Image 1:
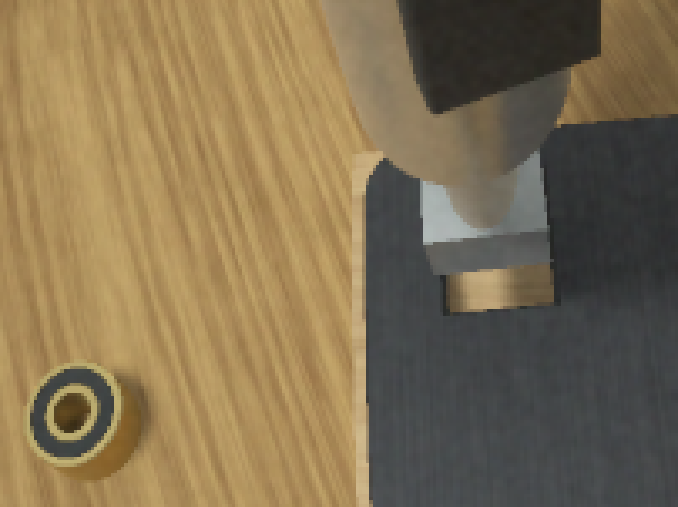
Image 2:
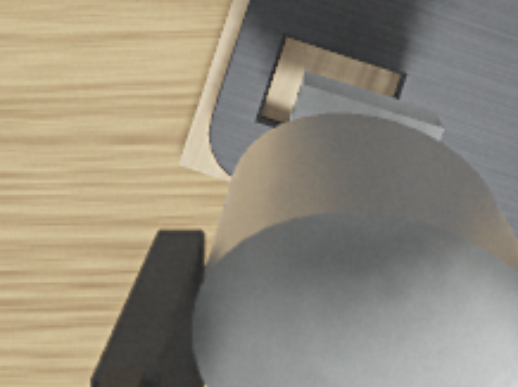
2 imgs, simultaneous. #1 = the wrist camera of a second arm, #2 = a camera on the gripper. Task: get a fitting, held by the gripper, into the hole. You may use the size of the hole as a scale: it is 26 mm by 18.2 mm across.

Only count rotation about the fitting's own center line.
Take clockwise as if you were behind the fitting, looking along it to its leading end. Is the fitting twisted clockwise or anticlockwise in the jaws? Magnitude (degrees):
17° clockwise

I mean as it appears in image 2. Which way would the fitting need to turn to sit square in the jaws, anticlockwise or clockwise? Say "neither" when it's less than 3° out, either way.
Anticlockwise
